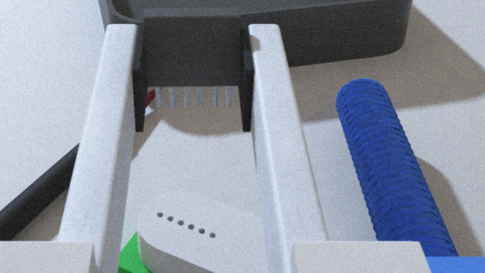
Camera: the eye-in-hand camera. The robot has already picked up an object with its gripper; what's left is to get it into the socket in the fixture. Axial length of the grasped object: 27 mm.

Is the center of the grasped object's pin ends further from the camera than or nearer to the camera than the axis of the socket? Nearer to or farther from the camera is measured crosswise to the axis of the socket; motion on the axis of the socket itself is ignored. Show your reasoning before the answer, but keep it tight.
Leading end at (193, 106), socket at (186, 224)
Gap along the axis ≈ 46.7 mm
Pushed straight in, it lands at (193, 236)
Its miss has a component of 11.8 px nearer to the camera
Scale that way ≈ 2.6 px/mm
Offset = 11.8 / 2.6 = 4.5 mm
Final answer: nearer
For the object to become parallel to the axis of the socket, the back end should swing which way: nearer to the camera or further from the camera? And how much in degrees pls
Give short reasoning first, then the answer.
Leading end at (193, 106)
20 mm back along its center line: (192, 38)
If it were straight, that would be at (193, 37)
The difference has a component of 1.0 px nearer to the camera
At about 2.16 px/mm, that's 1.0 / 2.16 = 0.5 mm
Its back end leans asin(0.5 / 20) = 1° that way, so its leading end points further from the camera
Final answer: further, 1°
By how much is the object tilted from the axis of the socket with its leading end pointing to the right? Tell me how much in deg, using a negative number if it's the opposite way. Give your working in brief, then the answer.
Leading end at (193, 106)
20 mm back along its center line: (192, 38)
If it were straight, that would be at (193, 37)
The difference has a component of 1.2 px to the left
At about 4.28 px/mm, that's 1.2 / 4.28 = 0.3 mm
Its back end leans asin(0.3 / 20) = 1° that way, so its leading end points to the right
Final answer: +1
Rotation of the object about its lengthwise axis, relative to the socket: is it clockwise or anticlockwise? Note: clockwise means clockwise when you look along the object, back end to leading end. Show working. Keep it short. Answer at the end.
Across its leading end, its midline runs from (157, 106) to (230, 105)
Matched to the socket, that would run from (161, 96) to (227, 116)
So it's rolled about 27° anticlockwise
Final answer: anticlockwise
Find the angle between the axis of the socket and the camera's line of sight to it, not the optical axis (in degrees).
43°
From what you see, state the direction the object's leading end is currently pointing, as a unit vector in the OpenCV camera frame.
[0.01, 0.84, 0.55]
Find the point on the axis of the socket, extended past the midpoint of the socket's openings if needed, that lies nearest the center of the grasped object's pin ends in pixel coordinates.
(185, 95)
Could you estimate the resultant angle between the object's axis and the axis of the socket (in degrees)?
2°
